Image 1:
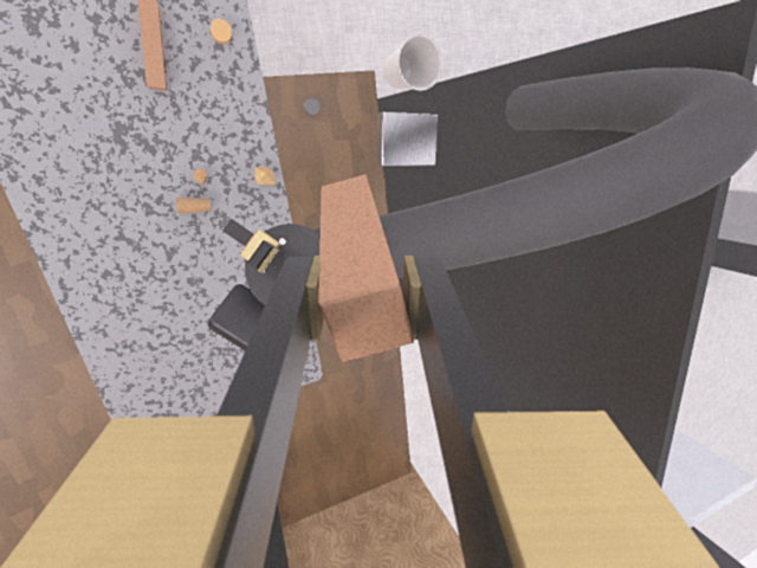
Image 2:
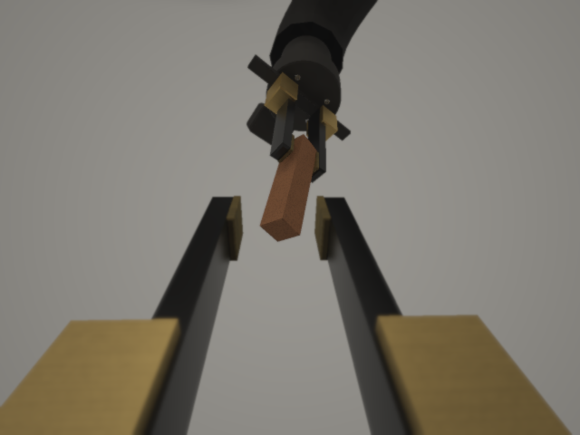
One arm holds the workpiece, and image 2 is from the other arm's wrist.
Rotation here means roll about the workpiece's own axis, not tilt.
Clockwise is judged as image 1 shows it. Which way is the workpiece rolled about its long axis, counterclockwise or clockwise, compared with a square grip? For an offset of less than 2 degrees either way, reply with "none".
counterclockwise
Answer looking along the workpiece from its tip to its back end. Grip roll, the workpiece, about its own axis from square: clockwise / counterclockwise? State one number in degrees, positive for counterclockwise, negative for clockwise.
-15
